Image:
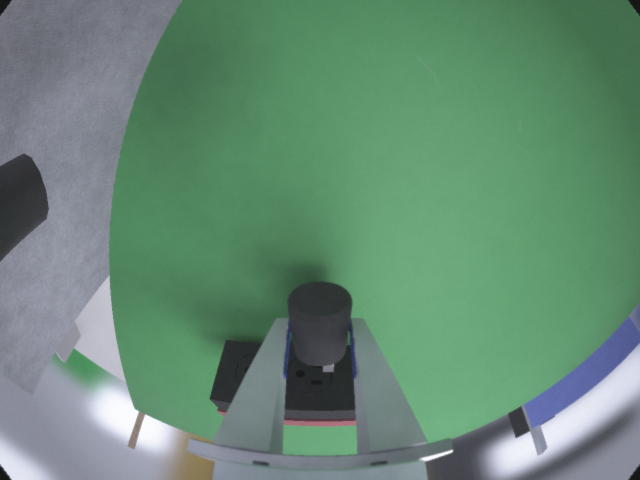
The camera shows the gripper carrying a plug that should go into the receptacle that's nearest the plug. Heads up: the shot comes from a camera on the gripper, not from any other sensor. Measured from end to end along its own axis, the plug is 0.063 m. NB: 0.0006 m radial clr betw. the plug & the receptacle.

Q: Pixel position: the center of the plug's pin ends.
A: [319, 362]
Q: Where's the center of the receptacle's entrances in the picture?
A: [309, 373]
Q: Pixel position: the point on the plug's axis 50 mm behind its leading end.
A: [319, 315]
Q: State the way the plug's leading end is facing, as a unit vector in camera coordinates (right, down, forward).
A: [0.00, 0.84, 0.55]
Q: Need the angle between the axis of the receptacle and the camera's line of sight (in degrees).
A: 25 degrees
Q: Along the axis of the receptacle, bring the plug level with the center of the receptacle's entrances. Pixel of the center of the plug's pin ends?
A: [319, 368]
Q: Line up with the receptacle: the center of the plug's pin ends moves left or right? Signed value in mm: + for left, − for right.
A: +7.3
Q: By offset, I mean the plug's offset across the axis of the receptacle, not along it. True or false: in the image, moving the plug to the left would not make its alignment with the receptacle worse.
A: True
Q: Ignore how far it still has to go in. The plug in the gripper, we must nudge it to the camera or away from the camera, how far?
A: To the camera, 3.6 mm.
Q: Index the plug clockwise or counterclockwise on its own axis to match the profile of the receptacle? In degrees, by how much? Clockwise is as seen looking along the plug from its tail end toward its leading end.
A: 0 degrees
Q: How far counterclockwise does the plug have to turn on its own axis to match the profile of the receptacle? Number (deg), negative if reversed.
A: 0
